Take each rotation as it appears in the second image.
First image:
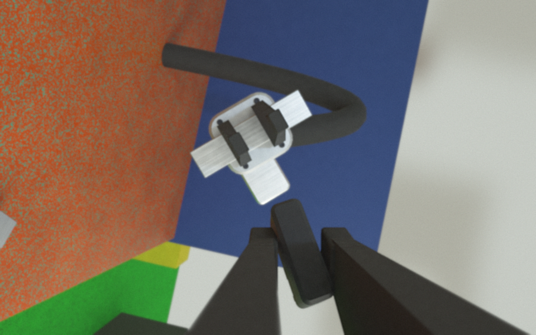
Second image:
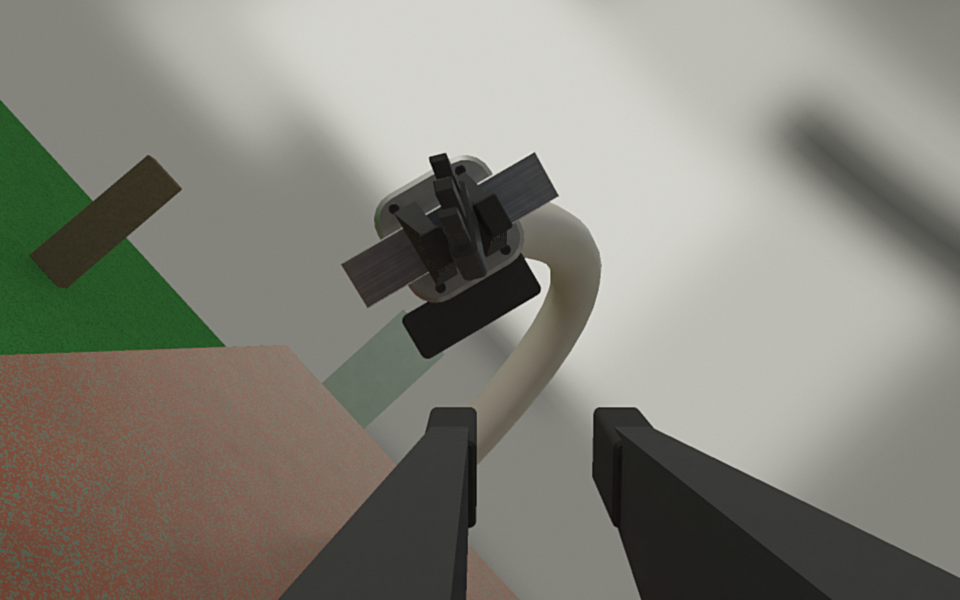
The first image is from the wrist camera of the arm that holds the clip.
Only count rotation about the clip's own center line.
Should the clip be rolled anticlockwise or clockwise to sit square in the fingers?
anticlockwise
